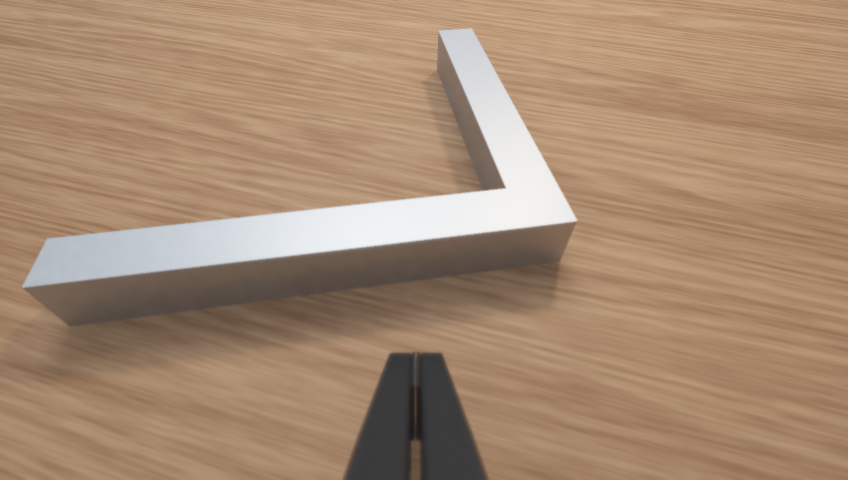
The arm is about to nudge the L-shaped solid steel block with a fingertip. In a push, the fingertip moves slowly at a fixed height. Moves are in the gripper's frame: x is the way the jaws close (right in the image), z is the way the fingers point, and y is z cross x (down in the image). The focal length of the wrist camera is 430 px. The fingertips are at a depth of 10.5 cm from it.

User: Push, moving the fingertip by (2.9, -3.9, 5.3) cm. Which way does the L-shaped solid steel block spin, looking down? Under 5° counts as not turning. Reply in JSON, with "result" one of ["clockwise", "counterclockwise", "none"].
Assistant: {"result": "counterclockwise"}

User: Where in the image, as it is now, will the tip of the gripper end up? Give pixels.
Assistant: (499, 192)

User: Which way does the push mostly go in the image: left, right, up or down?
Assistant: up

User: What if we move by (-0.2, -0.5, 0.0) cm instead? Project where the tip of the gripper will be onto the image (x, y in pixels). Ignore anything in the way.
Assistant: (407, 357)

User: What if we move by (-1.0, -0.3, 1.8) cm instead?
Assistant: (380, 333)

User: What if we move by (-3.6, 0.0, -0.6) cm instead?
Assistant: (259, 391)

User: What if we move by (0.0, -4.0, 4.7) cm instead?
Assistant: (416, 192)

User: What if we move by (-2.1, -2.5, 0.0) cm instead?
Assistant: (322, 278)
